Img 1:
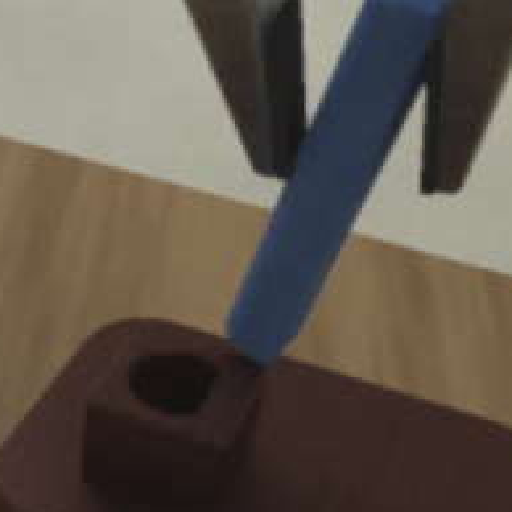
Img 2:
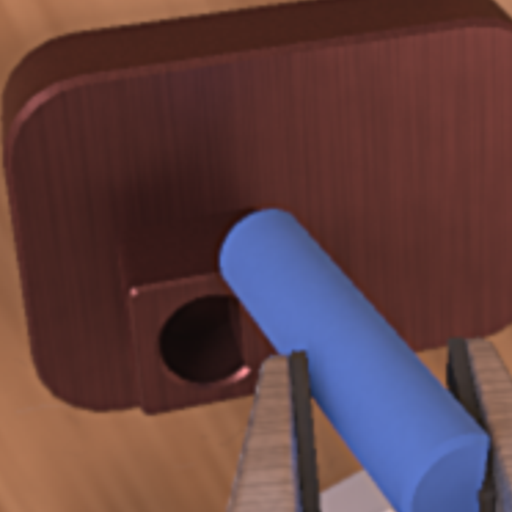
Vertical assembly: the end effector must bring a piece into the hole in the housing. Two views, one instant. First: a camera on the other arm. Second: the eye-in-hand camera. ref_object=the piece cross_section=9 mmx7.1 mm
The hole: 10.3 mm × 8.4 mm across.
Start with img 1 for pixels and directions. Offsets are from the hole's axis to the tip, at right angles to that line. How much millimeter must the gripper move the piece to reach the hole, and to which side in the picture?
7.9 mm to the left
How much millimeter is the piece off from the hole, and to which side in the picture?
7.9 mm to the right
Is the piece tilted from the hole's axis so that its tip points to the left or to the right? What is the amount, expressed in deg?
Left, 11.0 deg
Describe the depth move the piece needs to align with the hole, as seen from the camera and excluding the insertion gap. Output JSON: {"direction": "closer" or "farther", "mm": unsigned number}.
{"direction": "closer", "mm": 8.5}
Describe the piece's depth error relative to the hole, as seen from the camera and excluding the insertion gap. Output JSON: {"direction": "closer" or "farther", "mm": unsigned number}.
{"direction": "farther", "mm": 8.5}
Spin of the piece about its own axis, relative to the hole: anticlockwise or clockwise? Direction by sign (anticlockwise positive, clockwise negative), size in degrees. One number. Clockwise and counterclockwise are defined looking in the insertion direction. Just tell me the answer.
-7.8
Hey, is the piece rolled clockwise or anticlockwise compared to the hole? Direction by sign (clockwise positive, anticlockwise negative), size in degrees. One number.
7.8
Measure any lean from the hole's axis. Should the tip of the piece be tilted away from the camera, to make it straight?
No
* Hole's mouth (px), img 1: (180, 380)
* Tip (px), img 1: (263, 339)
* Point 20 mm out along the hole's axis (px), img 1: (205, 205)
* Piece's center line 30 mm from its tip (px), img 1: (385, 80)
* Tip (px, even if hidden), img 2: (261, 249)
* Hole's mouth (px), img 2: (211, 342)
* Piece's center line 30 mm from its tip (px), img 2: (408, 431)
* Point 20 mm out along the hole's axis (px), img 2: (250, 479)
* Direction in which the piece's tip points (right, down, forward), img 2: [-0.42, -0.29, 0.86]
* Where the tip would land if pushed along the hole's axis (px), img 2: (260, 245)
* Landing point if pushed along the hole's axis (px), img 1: (262, 344)
